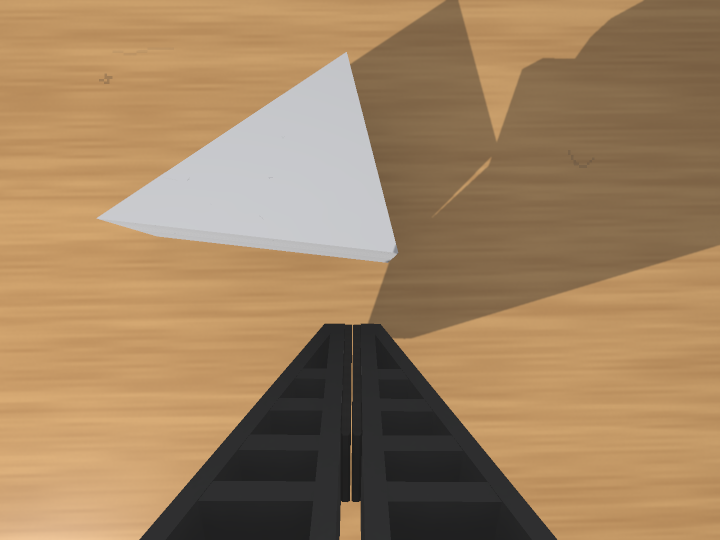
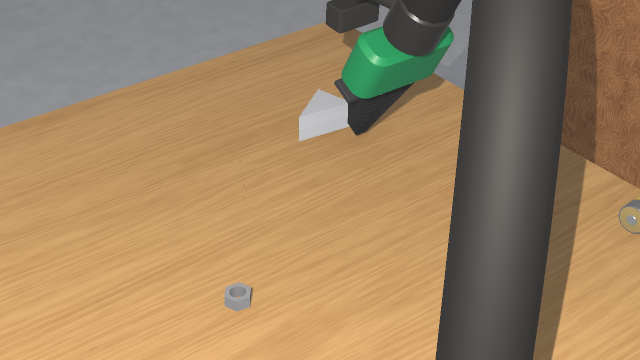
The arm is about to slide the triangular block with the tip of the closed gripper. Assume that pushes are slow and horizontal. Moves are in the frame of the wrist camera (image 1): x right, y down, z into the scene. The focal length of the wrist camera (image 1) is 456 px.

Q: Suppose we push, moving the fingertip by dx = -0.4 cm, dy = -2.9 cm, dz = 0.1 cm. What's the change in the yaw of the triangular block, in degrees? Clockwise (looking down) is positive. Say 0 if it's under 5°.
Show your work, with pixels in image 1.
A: The push goes from (352, 352) to (333, 222).
In image 1, it goes mostly up.
The center of mass is at (290, 189).
The push's line passes right of the center of mass.
Pushing up, right of the center of mass, turns it counterclockwise.
Answer: -19
